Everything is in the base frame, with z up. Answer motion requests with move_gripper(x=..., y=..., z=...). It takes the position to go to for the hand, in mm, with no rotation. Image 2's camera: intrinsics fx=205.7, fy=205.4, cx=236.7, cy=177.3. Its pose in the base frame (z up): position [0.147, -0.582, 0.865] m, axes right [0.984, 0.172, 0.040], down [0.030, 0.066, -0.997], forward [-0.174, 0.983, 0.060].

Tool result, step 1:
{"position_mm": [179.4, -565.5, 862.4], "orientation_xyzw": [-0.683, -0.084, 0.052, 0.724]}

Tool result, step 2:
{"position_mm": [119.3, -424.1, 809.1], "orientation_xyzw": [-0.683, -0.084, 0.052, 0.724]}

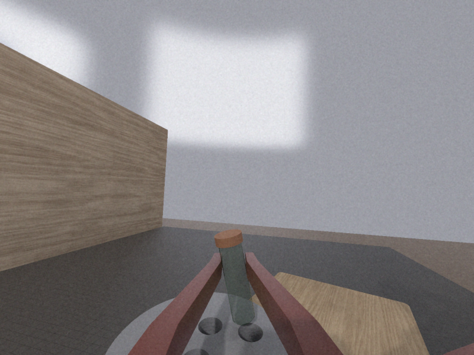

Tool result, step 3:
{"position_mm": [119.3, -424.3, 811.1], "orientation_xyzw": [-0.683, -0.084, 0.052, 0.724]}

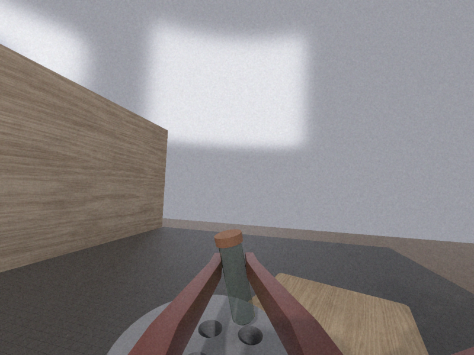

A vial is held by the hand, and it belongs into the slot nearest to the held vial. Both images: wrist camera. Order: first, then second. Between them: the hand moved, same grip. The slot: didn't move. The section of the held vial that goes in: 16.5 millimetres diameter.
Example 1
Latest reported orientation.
[-0.683, -0.084, 0.052, 0.724]
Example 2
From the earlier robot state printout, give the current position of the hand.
[119.3, -424.3, 811.1]
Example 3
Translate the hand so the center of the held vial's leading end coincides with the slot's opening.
move_gripper(x=124.7, y=-427.9, z=802.2)
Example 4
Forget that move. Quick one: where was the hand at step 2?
[119.3, -424.1, 809.1]
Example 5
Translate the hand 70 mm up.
move_gripper(x=119.3, y=-424.3, z=881.1)
